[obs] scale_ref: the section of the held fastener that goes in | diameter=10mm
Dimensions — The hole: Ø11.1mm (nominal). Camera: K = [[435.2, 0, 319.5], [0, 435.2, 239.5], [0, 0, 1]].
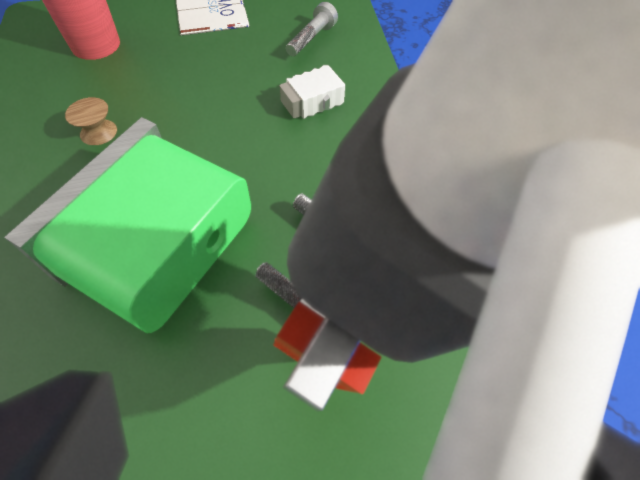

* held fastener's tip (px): (261, 269)
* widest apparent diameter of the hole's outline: 22 px
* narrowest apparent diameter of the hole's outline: 10 px
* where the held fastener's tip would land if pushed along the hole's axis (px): (217, 245)
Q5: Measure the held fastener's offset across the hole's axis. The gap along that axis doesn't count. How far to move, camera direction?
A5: 4 mm toward the camera.
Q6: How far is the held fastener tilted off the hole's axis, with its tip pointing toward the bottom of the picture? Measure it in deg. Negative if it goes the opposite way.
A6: -10
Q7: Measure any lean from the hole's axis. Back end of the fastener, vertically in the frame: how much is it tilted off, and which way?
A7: 10°, down
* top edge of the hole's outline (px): (221, 231)
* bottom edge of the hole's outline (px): (210, 249)
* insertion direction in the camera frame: [-0.86, -0.44, 0.25]
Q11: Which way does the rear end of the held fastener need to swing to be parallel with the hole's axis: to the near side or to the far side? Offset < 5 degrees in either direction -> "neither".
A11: neither
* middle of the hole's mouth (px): (215, 240)
